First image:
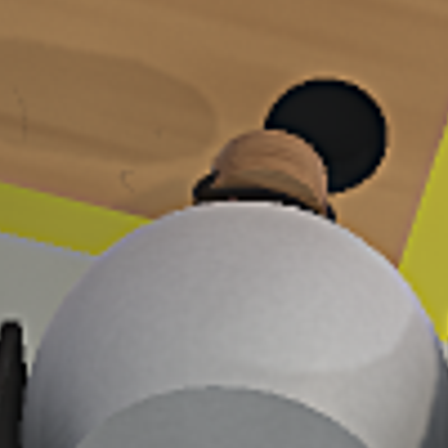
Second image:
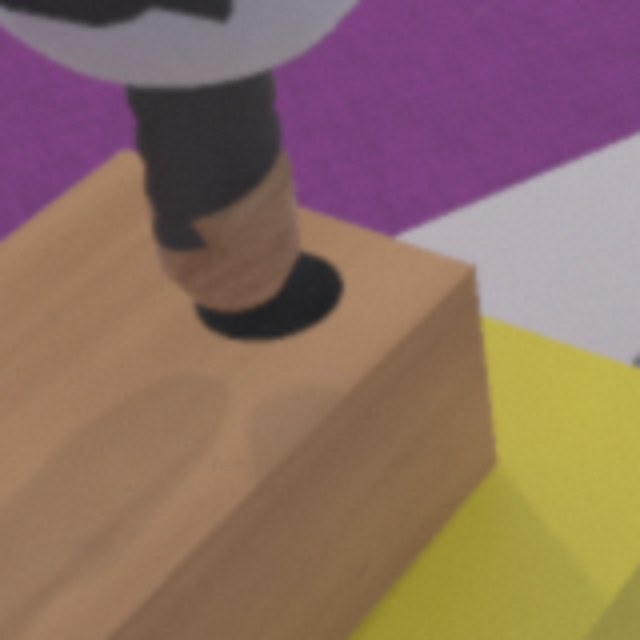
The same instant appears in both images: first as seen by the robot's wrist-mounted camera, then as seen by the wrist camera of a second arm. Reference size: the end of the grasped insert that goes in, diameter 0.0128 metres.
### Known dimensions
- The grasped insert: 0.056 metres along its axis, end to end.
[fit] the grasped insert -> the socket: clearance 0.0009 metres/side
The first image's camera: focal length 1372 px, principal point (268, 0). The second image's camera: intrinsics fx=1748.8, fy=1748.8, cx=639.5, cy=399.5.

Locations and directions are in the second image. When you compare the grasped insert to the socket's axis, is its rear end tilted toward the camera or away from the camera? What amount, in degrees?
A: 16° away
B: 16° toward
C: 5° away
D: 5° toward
D
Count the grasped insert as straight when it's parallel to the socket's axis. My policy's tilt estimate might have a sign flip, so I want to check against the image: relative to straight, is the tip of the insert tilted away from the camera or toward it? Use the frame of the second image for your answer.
The tip is tilted away from the camera.
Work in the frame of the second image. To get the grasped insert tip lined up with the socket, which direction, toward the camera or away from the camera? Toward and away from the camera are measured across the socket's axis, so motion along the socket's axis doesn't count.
away
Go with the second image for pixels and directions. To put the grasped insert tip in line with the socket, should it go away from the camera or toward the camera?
away
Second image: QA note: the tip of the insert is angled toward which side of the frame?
Left
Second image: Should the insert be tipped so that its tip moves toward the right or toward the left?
Its tip should move toward the right.
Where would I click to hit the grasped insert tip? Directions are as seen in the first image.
(269, 166)
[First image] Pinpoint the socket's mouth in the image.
(325, 137)
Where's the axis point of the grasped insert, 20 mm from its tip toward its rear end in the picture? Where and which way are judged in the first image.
(258, 265)
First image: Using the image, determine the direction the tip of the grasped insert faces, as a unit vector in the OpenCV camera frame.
[0.06, -0.37, 0.93]
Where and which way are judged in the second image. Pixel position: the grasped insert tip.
(234, 276)
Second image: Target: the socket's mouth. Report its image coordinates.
(269, 294)
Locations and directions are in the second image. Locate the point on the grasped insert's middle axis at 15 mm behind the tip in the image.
(212, 147)
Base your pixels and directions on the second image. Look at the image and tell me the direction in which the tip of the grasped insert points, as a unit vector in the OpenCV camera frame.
[-0.04, 0.69, 0.72]
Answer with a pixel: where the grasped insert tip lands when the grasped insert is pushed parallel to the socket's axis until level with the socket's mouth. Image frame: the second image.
(248, 336)
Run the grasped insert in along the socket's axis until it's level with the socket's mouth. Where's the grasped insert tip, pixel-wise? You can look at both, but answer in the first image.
(270, 140)
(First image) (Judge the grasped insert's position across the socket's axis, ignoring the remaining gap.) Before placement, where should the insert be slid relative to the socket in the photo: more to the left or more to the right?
It should be slid more to the right.
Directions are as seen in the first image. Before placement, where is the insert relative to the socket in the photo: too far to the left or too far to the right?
It's too far to the left.
